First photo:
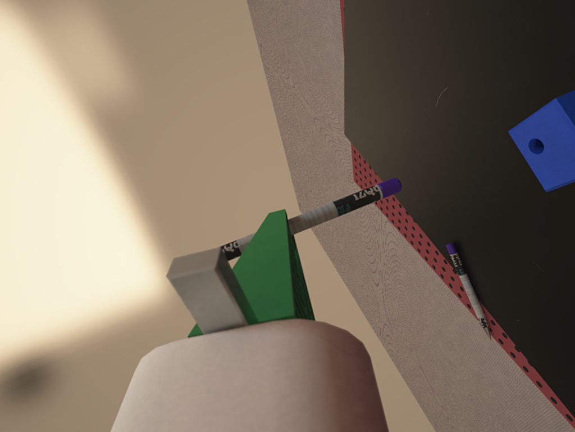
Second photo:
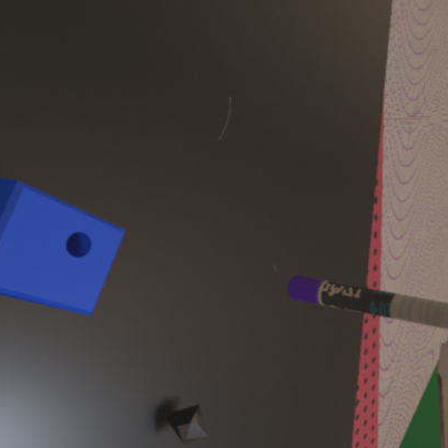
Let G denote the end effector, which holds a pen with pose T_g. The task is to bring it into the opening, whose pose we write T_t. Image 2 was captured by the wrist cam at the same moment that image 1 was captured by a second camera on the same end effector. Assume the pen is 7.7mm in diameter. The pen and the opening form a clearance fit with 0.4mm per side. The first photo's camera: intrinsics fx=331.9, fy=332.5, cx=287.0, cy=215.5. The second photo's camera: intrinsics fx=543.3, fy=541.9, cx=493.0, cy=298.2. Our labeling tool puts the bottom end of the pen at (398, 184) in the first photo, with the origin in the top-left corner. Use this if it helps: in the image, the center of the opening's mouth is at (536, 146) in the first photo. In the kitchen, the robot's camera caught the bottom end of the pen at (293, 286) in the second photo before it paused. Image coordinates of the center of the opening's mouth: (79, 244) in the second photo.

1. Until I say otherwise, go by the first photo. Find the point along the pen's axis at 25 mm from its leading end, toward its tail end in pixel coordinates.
(352, 202)

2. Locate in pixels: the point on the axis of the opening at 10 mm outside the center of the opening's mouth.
(519, 153)

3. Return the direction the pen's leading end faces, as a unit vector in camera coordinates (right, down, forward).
[0.93, -0.37, 0.10]

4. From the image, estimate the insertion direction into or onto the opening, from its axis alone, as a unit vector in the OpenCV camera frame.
[0.91, -0.39, 0.11]

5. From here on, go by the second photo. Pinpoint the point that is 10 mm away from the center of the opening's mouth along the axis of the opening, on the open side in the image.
(103, 249)

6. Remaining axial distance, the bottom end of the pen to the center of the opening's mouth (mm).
73 mm

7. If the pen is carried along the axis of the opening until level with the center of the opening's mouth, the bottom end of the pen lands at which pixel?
(108, 251)

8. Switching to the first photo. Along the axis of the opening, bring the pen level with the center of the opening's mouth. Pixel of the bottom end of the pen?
(522, 130)

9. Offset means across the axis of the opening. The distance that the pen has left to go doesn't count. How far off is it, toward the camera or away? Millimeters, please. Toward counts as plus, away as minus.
-3 mm

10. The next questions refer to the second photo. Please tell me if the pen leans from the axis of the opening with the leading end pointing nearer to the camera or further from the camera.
nearer

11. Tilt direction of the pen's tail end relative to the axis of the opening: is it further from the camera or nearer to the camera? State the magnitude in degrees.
2° further
